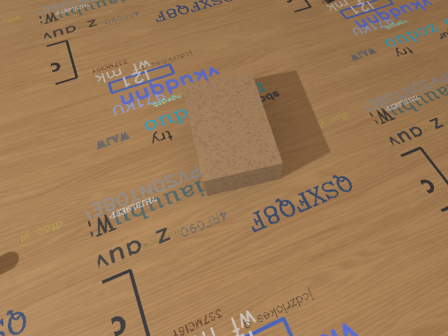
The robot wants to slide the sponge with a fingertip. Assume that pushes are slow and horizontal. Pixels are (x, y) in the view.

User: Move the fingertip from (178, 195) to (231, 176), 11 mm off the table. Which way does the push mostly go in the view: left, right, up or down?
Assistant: right

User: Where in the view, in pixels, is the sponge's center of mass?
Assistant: (230, 131)

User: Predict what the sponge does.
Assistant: It slides, and turns counterclockwise by about 20° (seen from above).
